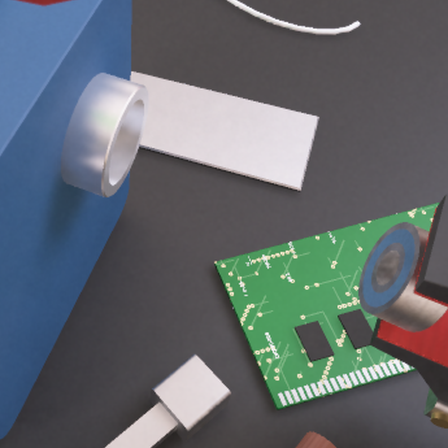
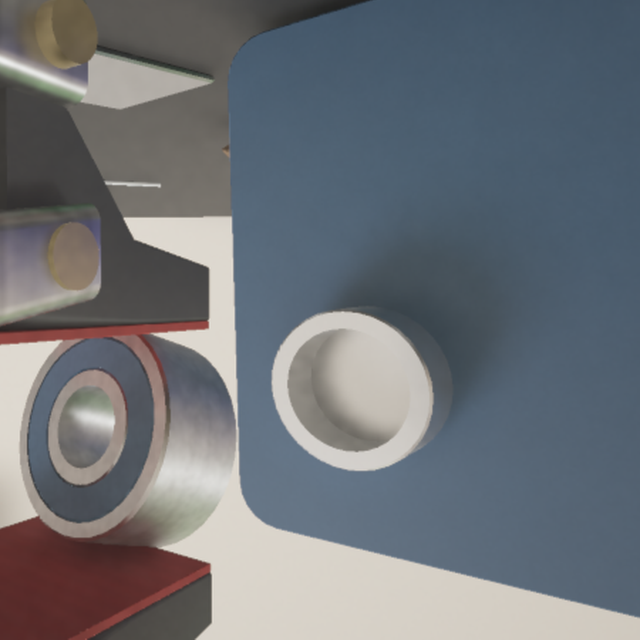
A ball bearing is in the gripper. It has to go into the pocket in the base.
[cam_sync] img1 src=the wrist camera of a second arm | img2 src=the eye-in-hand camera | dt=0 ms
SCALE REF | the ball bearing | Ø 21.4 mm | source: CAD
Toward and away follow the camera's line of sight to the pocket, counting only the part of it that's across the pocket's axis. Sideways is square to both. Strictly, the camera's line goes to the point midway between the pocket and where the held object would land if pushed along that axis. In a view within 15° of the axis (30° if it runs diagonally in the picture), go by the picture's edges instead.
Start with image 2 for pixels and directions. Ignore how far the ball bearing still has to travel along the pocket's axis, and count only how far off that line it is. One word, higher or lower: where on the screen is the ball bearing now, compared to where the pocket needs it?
higher
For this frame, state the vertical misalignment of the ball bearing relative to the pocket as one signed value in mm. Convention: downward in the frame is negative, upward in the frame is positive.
+1 mm
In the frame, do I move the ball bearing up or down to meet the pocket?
down
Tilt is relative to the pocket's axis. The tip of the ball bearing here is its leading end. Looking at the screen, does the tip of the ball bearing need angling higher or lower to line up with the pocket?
Higher
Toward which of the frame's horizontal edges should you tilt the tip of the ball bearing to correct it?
Toward the top edge
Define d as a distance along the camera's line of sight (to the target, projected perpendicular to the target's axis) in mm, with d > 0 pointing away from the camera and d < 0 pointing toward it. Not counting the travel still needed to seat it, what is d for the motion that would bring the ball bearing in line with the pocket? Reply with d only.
7
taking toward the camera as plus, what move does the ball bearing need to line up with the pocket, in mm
-7 mm
